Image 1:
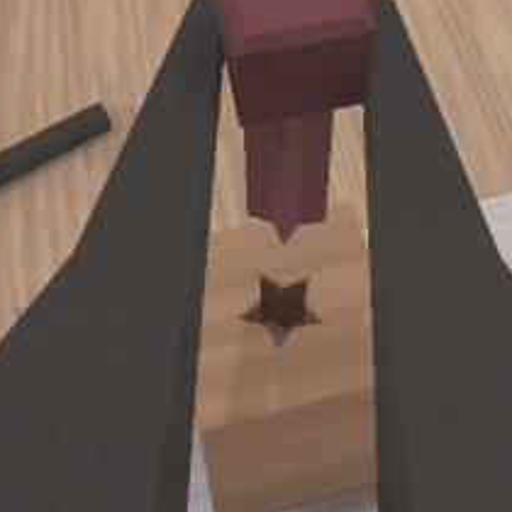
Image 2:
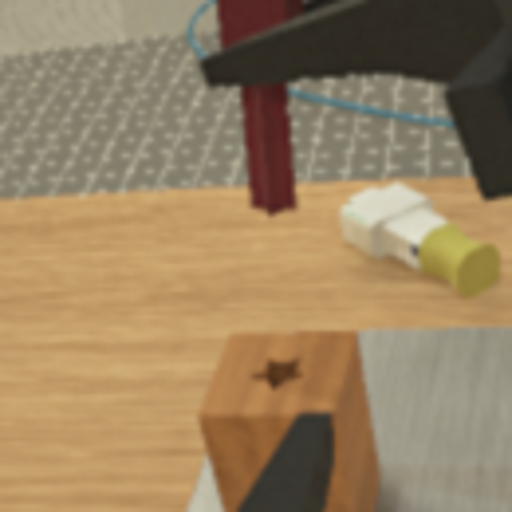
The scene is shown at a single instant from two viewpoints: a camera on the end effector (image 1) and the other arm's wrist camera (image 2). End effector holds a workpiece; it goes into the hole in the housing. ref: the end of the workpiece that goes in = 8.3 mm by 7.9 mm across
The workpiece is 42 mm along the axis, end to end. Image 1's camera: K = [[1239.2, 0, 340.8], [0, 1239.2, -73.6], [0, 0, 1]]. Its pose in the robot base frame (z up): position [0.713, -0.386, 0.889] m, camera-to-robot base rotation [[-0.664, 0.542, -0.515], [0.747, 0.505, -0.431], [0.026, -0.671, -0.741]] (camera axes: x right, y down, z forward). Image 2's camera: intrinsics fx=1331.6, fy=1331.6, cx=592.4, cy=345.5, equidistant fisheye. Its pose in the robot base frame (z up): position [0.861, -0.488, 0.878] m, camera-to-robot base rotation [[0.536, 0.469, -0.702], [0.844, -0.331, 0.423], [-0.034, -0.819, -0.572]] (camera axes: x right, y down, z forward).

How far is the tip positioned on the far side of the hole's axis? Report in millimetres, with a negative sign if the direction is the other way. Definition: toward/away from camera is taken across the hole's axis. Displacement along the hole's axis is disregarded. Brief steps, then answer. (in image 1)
Image 1: tip at (287, 208), hole at (282, 307)
Image 2: tip at (276, 206), hole at (279, 371)
Let g be the gap along the axis, d the offset away from image 1's camera, and s the offset to the right in image 1
s ≈ 0.8 mm
In image 1 it looks 10.0 mm out along the axis: 0.42 g + 0.91 d - 0.01 s = 10.0
In image 2 it looks 27.6 mm out along the axis: 0.83 g + 0.29 d + 0.48 s = 27.6
Solving: g = 34.5 mm, d = -4.9 mm
=> -4.9
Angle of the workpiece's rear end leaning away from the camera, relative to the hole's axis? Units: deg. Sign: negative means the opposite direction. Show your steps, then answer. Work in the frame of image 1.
If it were straight, the workpiece would be seen about 29° from end-on
It's seen about 25° from end-on
Its rear end leans 29 - 25 = 4° closer to the camera, so its tip points farther from the camera
=> -4
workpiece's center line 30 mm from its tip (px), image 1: (290, 58)
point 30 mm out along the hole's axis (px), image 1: (279, 188)
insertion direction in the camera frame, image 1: [-0.03, 0.67, 0.74]
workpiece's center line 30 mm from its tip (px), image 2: (262, 44)
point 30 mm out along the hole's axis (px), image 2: (251, 231)
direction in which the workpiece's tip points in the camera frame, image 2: [-0.04, 0.82, 0.58]
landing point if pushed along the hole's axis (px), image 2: (306, 372)
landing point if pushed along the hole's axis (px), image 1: (289, 347)
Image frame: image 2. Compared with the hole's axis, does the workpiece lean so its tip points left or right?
left
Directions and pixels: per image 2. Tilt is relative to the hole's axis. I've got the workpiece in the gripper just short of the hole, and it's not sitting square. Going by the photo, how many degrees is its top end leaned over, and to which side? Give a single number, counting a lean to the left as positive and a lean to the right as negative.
-4°
